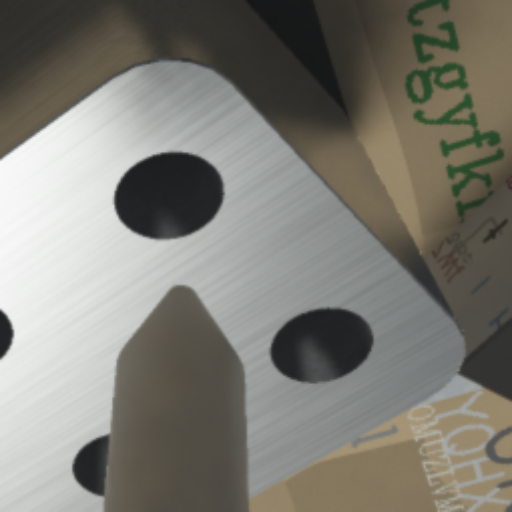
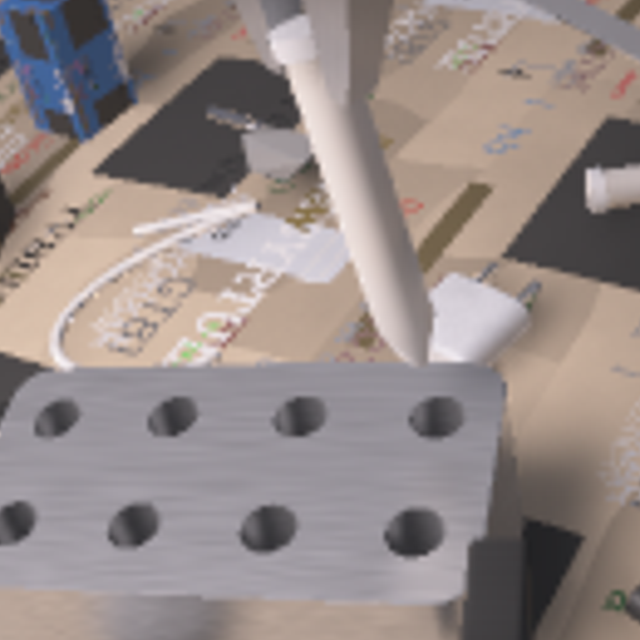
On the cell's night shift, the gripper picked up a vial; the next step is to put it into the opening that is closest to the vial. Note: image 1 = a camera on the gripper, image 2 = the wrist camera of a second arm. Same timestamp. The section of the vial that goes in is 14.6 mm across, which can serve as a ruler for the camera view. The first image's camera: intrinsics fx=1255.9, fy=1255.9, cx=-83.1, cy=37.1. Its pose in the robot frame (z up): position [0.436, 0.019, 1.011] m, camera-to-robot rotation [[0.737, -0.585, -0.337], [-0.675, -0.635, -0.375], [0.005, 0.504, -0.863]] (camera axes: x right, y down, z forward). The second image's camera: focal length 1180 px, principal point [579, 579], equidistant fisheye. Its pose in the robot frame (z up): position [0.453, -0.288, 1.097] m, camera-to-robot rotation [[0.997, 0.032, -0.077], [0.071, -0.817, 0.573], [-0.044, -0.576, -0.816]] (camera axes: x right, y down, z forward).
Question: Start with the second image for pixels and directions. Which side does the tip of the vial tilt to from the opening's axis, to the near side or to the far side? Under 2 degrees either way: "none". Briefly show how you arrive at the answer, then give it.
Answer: If it were straight, the vial would be seen about 47° from end-on
It's seen about 57° from end-on
Its back end leans 57 - 47 = 10° to the far side, so its tip points to the near side
Answer: Near side
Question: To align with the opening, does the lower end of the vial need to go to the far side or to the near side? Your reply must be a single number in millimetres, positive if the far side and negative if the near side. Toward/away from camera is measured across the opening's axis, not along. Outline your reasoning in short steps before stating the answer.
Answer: The second image: tip at [420, 363], opening at [437, 417]
The first image: tip at [181, 296], opening at [168, 196]
Let g be the gap along the axis, d the offset away from the second image's camera, and s the offset to the right in the second image
s ≈ -1.6 mm
In the second image it looks 14.0 mm out along the axis: 0.69 g + 0.72 d = 14.0
In the first image it looks 12.1 mm out along the axis: 0.63 g - 0.59 d - 0.51 s = 12.1
Solving: g = 19.0 mm, d = 1.2 mm
Answer: -1.2
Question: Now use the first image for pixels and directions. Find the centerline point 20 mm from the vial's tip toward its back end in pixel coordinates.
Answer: [178, 418]
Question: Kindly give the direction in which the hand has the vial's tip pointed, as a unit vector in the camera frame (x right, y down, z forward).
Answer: [0.20, -0.50, 0.84]
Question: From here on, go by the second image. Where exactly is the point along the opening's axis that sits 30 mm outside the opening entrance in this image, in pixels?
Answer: [421, 332]
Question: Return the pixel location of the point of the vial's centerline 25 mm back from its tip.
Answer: [392, 280]
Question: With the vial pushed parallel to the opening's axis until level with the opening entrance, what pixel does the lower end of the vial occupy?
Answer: [431, 415]
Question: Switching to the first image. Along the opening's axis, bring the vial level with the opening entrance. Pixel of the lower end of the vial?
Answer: [155, 201]
